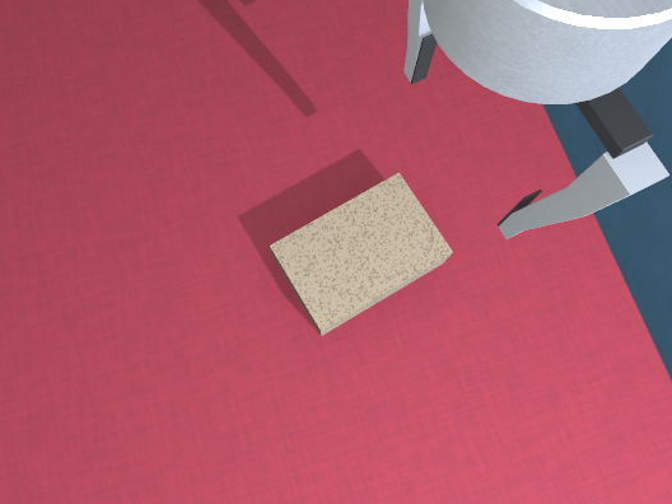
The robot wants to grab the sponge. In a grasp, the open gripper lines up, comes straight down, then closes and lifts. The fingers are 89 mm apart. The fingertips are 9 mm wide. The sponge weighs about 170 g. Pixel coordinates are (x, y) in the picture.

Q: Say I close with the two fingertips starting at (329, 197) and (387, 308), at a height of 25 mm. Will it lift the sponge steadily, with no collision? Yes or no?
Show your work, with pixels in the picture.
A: Way in: clear.
The fingers overlap it by 4 mm from their tips.
Width at the pads: 68 mm
Once gripped, the pads press on it about 5° from head-on.
Weight: about 170 g
Center of mass: (359, 254), 2 mm horizontally from the middle of where it's gripped
The pads can hold that.
Answer: Yes
